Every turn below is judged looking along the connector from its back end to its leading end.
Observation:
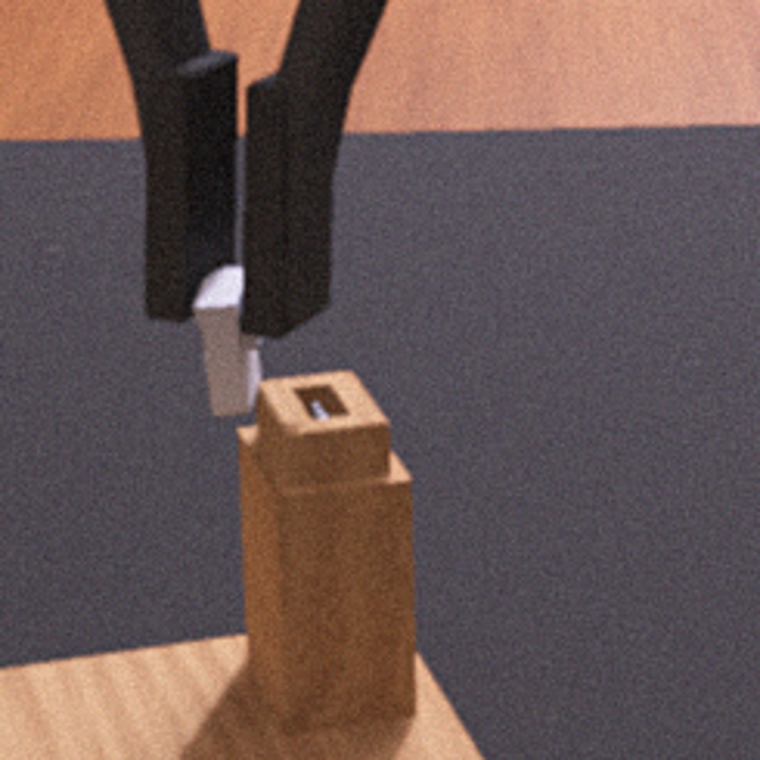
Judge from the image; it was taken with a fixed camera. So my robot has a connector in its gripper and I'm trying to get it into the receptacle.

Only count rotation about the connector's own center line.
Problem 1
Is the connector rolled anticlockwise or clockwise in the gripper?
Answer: Anticlockwise
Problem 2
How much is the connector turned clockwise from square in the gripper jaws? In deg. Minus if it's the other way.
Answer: -19.0
